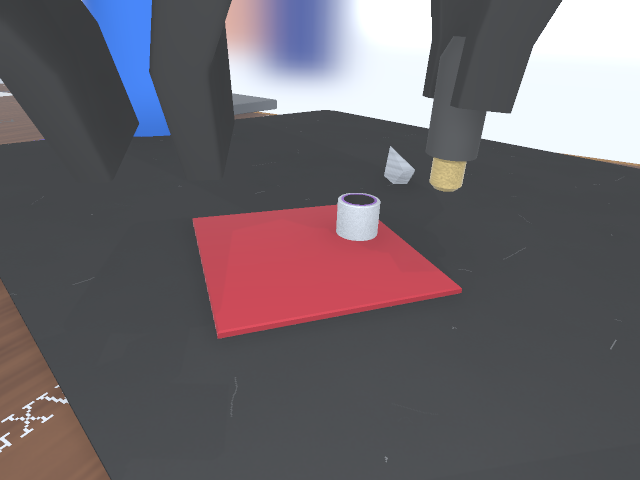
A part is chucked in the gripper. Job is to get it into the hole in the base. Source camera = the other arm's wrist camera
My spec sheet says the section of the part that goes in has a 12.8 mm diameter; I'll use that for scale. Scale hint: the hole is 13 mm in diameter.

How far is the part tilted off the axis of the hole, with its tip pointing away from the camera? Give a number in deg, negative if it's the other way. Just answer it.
2
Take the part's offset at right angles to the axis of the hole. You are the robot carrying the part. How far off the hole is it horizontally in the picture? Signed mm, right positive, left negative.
+33.8 mm
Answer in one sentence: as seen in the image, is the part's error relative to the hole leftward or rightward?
Its error is rightward.
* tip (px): [444, 187]
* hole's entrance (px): [359, 199]
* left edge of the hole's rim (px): [343, 197]
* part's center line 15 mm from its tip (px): [451, 151]
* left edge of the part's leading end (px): [433, 186]
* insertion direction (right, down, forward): [-0.04, 0.91, 0.41]
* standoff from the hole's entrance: 7.7 mm
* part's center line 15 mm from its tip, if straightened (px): [450, 150]
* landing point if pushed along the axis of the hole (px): [441, 205]
